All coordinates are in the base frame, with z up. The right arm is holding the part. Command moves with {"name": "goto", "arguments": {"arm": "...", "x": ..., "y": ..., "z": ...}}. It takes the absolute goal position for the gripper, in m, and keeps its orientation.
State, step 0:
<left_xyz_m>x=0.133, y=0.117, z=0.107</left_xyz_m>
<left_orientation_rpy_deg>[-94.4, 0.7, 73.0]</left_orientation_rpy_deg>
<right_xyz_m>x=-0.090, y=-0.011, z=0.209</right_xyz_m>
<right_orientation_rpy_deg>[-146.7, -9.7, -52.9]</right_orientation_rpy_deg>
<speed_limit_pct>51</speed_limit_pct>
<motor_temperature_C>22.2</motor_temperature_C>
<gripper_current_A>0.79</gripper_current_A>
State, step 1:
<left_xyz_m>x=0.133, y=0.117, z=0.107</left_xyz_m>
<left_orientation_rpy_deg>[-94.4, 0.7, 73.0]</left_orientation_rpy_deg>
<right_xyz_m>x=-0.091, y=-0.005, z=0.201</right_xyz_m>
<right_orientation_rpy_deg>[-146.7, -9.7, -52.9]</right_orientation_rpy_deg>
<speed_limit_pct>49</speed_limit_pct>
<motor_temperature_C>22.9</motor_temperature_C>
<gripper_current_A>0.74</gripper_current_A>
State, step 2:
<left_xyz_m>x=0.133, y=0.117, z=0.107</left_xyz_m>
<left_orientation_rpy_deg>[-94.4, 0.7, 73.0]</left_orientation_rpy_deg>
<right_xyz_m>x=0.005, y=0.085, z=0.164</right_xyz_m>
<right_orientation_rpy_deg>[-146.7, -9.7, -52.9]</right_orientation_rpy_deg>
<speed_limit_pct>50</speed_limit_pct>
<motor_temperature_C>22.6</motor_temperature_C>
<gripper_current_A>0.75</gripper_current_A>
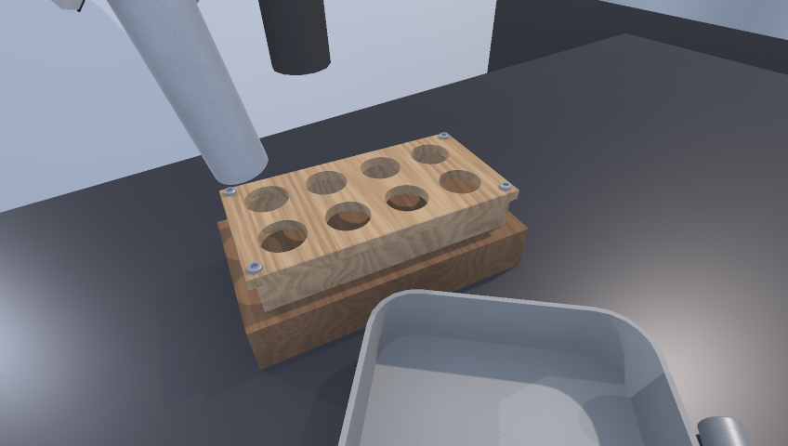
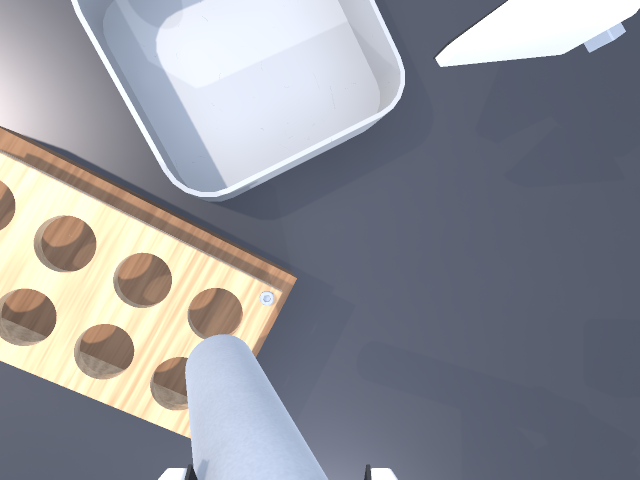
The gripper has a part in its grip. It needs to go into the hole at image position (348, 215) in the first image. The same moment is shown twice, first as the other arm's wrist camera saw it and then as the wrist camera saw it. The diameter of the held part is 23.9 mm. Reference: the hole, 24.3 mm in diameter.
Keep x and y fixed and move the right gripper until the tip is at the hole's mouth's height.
{"name": "goto", "arguments": {"arm": "right", "x": 0.005, "y": 0.085, "z": 0.125}}
